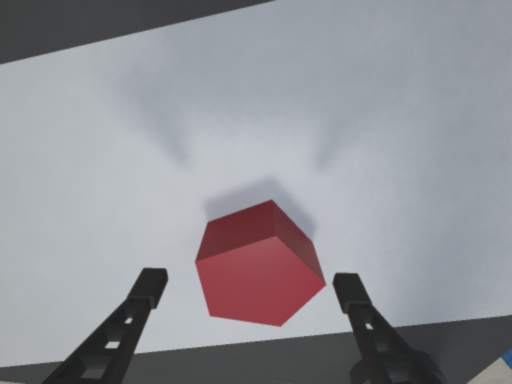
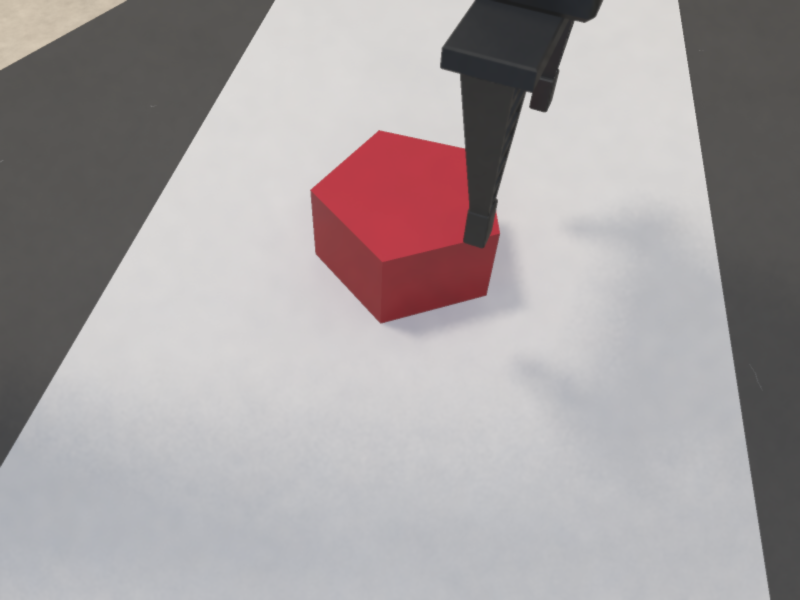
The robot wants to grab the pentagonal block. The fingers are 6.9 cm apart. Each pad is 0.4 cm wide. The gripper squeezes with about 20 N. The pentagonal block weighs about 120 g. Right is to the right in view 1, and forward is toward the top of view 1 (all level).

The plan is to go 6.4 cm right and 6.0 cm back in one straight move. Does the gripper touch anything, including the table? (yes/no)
no
